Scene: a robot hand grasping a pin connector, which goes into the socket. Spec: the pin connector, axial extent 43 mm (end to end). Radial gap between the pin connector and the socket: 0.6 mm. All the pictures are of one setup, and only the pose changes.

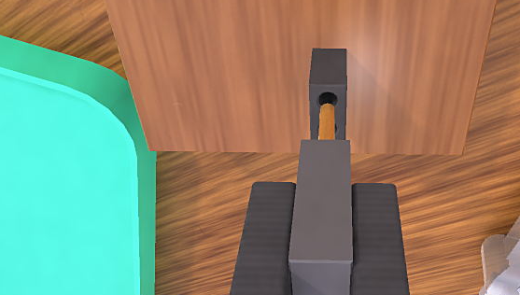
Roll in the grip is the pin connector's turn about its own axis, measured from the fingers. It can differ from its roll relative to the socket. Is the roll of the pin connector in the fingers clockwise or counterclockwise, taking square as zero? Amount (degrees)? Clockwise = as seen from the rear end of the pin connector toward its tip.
0.0°

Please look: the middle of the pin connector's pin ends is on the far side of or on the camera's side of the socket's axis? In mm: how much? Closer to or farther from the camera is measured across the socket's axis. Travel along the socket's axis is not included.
0.0 mm

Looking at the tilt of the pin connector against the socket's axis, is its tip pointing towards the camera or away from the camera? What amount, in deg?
0.0°

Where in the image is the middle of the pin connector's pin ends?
[327, 124]

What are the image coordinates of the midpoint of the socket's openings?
[327, 116]

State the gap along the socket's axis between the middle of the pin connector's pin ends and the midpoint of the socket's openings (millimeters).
3.0

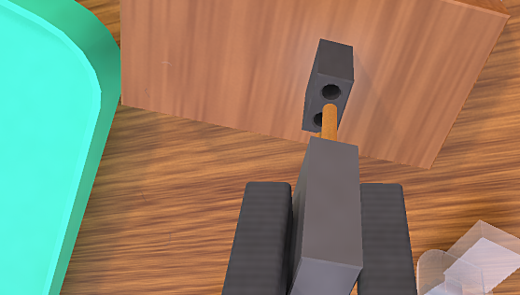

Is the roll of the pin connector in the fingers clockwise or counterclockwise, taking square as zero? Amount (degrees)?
14.4° clockwise

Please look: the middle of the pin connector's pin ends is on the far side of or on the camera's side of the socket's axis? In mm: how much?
0.5 mm to the far side

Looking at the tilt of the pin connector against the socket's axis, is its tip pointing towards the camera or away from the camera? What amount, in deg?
0.2° towards

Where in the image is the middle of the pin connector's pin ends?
[325, 123]

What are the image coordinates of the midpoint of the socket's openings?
[326, 107]

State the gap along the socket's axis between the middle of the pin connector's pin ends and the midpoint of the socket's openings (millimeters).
5.6

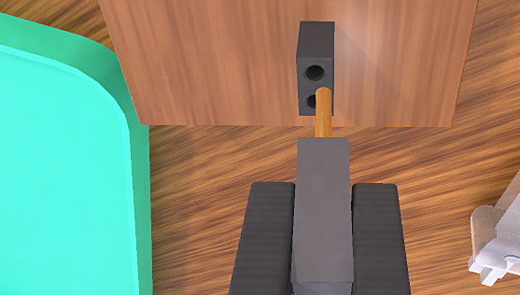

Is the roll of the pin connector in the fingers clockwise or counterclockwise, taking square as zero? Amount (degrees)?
0.1° clockwise

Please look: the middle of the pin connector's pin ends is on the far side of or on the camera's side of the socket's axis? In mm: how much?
1.2 mm to the camera's side

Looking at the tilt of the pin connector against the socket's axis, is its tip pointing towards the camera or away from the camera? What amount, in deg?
8.0° towards

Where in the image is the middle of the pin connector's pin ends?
[323, 105]

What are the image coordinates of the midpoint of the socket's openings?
[315, 89]

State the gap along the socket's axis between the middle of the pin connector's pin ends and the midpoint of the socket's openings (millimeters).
7.5

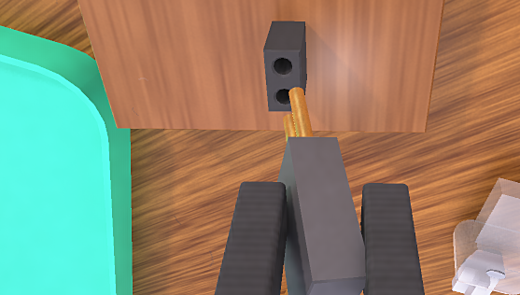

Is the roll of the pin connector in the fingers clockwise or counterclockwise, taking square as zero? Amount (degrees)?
13.3° clockwise

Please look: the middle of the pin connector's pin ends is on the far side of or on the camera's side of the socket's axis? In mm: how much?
0.9 mm to the camera's side

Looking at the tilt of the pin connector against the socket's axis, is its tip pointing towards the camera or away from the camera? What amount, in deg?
11.9° towards

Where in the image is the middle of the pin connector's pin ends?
[293, 106]

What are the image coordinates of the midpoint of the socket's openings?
[283, 82]

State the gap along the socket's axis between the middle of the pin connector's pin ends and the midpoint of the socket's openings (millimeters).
10.4

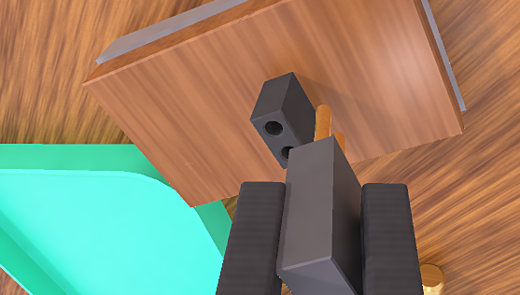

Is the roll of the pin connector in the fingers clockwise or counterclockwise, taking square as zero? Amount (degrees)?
23.1° counterclockwise

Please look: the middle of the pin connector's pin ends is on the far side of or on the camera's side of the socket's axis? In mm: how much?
9.7 mm to the camera's side

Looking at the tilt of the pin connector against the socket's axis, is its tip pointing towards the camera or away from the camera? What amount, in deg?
1.5° away

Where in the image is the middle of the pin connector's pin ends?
[331, 124]

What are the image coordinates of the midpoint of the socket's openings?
[281, 142]

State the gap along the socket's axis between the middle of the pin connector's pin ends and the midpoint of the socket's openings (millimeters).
1.6

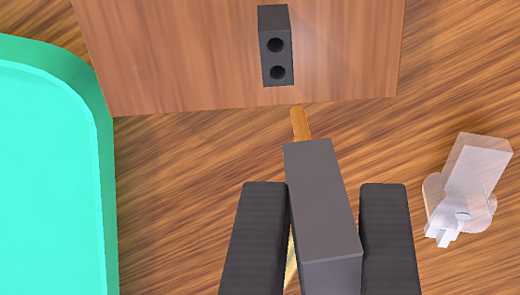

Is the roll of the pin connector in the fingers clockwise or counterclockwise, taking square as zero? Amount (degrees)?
1.2° counterclockwise

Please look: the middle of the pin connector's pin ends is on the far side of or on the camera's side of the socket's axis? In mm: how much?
2.6 mm to the far side

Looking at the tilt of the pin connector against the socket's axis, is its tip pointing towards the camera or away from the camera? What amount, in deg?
0.2° away

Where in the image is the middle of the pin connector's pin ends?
[298, 126]

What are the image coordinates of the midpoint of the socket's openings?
[276, 60]

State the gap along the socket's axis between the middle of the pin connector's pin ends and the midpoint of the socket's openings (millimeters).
25.7

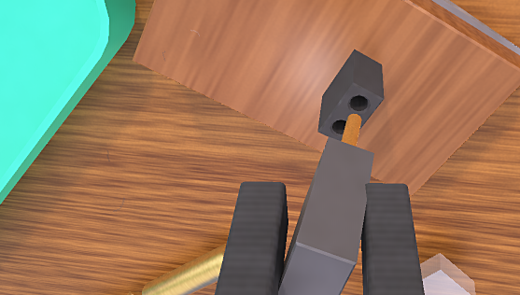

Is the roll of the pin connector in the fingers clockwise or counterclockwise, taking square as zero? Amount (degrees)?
17.2° clockwise

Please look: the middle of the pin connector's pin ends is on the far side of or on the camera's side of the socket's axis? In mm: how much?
0.2 mm to the camera's side

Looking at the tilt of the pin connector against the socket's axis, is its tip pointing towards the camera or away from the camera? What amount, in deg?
3.8° away

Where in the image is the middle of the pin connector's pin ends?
[348, 134]

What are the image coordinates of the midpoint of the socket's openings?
[349, 116]

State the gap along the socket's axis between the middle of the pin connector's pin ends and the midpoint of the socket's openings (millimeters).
7.0

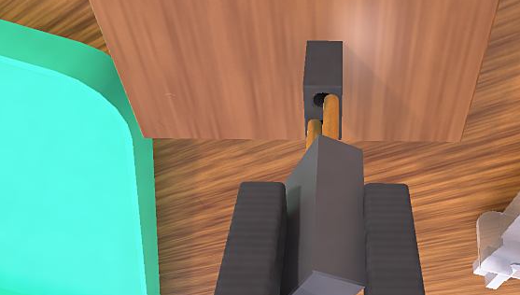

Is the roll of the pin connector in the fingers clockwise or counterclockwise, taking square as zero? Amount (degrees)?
26.9° clockwise

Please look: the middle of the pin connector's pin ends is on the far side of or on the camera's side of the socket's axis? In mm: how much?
1.6 mm to the camera's side

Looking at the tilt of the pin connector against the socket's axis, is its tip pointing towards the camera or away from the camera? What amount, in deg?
0.0°

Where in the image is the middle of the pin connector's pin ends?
[323, 112]

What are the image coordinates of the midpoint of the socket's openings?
[323, 115]

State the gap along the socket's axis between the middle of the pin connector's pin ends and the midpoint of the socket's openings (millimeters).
0.8
